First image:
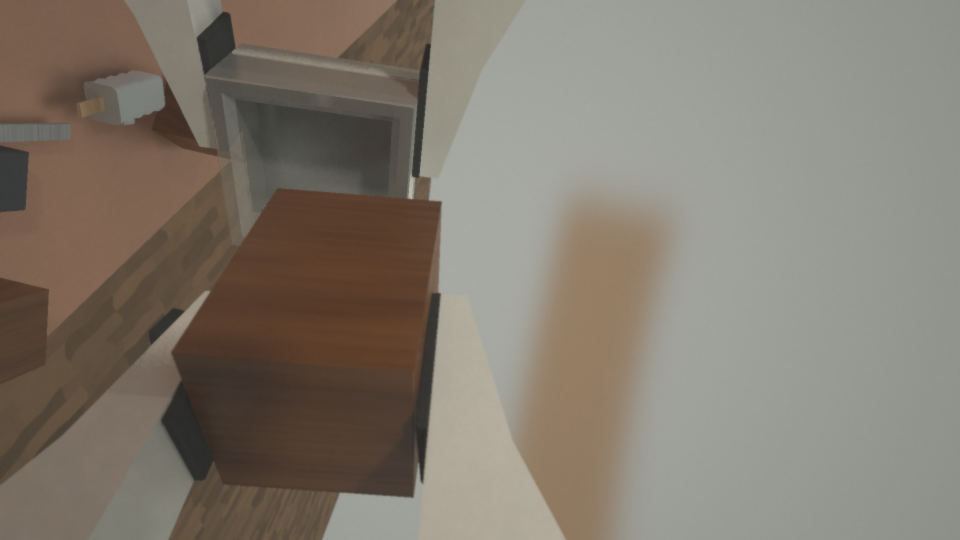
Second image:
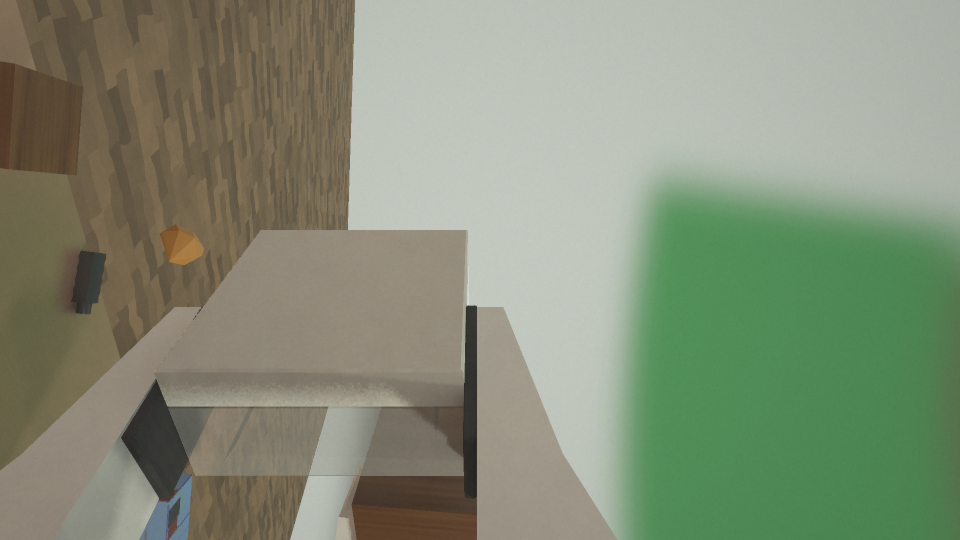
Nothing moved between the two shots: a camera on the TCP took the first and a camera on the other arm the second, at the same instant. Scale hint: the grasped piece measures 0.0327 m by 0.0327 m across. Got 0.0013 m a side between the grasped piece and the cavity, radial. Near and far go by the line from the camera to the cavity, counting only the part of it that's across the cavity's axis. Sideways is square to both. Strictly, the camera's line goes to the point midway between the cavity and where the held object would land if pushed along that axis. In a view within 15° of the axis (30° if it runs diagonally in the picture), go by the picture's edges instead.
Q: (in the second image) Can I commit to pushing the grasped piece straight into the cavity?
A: Not yet. Twist the grasped piece 4° clockwise, as seen from its back end. Move the grasped piece 16.5 mm to the left. Then push it straight in.
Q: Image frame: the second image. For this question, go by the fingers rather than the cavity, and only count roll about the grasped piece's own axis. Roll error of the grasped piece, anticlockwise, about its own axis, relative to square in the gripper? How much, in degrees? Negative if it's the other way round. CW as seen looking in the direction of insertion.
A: -3
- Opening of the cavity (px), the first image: (315, 182)
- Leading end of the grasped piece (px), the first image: (364, 259)
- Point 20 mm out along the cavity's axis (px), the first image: (292, 228)
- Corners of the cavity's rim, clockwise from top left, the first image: (231, 102), (390, 125), (384, 248), (249, 232)
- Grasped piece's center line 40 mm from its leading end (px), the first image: (314, 410)
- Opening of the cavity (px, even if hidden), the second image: (356, 383)
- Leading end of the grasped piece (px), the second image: (439, 448)
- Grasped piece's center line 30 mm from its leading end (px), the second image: (440, 526)
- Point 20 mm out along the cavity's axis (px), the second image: (366, 449)
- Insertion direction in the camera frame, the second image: [0.00, -0.86, -0.51]
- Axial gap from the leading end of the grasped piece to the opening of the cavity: 23.5 mm
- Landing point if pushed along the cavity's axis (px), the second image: (435, 371)
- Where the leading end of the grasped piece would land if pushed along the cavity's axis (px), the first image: (380, 202)
